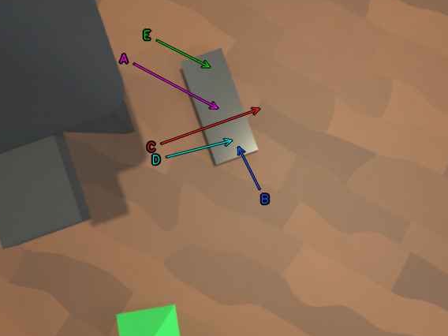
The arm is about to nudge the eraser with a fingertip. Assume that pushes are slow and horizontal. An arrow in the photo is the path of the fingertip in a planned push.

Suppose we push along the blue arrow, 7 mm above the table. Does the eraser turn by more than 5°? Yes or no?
No
